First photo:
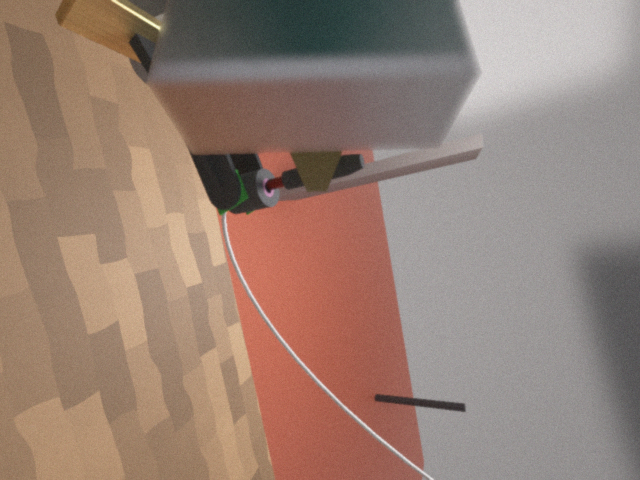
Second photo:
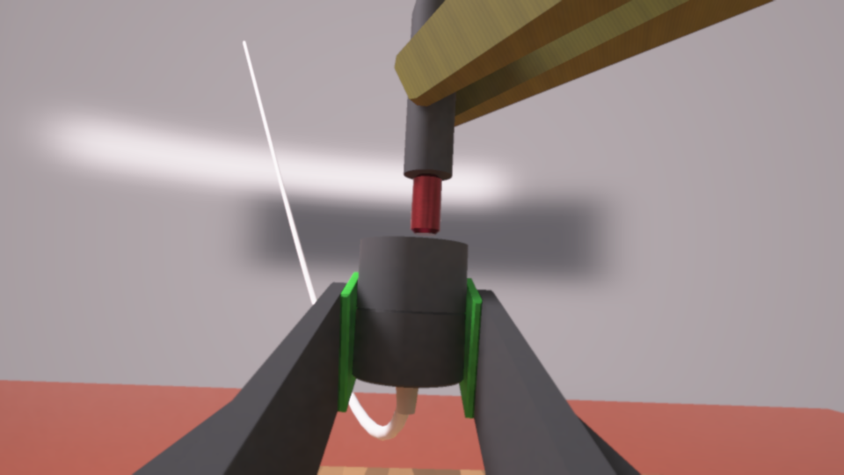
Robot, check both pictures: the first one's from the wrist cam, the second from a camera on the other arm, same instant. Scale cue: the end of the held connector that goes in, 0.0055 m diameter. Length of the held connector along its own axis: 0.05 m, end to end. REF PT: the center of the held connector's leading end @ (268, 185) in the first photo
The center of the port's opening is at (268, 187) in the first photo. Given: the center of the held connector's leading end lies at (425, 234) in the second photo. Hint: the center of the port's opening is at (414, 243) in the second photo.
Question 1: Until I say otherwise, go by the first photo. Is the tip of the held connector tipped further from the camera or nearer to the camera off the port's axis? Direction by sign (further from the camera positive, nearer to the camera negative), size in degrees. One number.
0

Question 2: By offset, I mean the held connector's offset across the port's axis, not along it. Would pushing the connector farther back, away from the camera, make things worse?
No

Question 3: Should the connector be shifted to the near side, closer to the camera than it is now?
No
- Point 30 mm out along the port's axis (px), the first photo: (320, 174)
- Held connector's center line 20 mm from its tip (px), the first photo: (302, 176)
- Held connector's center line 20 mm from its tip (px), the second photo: (430, 129)
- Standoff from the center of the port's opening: 1.7 mm
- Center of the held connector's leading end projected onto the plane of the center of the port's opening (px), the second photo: (424, 243)
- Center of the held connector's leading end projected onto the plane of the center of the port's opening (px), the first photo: (265, 185)
